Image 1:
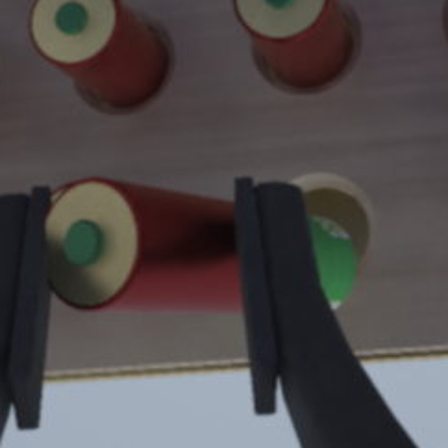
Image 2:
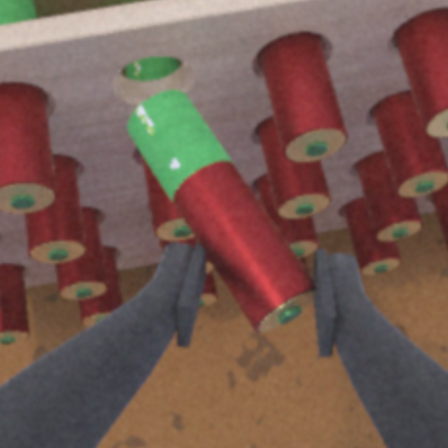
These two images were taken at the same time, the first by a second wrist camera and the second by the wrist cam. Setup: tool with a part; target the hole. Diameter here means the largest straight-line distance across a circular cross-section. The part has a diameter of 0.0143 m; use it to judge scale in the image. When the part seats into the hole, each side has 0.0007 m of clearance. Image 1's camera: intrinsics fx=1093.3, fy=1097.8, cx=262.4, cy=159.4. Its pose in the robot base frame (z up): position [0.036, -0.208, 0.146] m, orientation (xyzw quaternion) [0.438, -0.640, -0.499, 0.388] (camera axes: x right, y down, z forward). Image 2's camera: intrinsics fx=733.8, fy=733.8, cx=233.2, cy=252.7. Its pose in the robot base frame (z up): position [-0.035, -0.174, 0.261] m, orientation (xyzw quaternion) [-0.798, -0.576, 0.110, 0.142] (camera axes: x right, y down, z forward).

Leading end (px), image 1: [313, 265]
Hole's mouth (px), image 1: [319, 230]
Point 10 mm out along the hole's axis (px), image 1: [309, 222]
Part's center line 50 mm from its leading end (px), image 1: [87, 243]
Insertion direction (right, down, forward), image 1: [0.20, 0.19, 0.96]
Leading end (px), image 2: [157, 113]
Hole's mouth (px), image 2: [154, 82]
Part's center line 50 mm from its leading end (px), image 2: [288, 312]
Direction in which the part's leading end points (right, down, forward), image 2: [-0.52, -0.79, 0.32]
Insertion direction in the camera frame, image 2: [-0.19, -0.92, 0.35]
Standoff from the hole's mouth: 12.2 mm
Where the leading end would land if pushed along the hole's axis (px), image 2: [148, 64]
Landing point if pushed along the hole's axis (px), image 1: [325, 273]

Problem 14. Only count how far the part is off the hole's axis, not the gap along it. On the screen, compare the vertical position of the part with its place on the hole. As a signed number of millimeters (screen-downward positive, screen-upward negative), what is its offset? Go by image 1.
+6.6 mm

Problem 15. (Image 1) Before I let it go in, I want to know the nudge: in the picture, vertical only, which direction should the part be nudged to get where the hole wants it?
Up

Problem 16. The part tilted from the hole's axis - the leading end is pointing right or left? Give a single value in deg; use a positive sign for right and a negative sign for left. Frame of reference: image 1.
20

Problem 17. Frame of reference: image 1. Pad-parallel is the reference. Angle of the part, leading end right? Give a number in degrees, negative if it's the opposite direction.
35

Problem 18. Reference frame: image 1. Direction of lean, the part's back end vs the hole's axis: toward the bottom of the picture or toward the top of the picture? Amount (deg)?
Down, 2 deg

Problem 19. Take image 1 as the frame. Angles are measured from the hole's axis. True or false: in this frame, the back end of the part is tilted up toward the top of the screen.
False

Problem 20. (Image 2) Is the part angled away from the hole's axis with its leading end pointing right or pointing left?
Left

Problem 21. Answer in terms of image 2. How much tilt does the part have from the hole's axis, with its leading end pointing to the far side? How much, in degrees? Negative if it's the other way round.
1

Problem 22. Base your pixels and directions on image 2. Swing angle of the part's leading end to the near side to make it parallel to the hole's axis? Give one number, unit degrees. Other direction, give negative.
1
